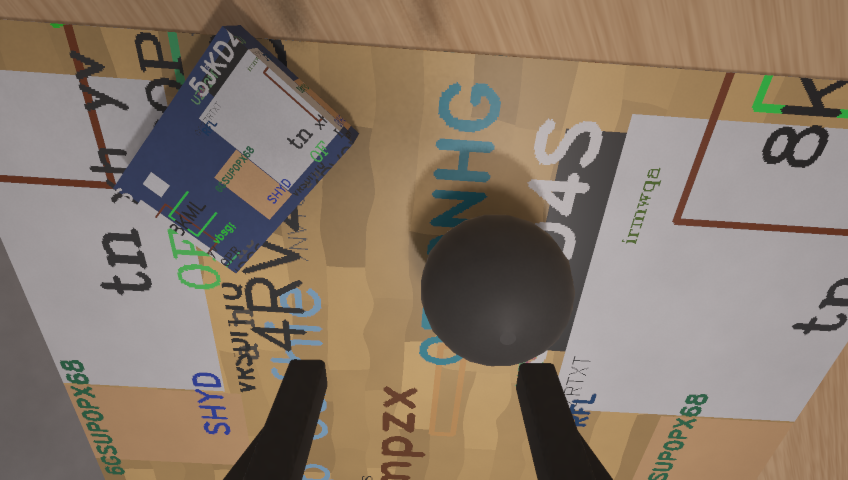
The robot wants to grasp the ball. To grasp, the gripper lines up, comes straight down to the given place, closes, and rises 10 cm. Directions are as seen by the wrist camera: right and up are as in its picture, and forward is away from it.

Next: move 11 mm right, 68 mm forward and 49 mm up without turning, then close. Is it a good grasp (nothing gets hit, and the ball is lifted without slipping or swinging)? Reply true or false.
false

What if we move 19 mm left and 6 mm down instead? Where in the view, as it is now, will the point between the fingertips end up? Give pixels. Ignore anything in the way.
(332, 402)

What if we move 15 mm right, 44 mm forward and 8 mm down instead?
(468, 355)

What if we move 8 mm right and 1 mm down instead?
(460, 380)

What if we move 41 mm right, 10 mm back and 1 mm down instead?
(635, 398)

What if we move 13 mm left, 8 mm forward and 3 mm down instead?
(365, 377)

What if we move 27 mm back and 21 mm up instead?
(421, 291)
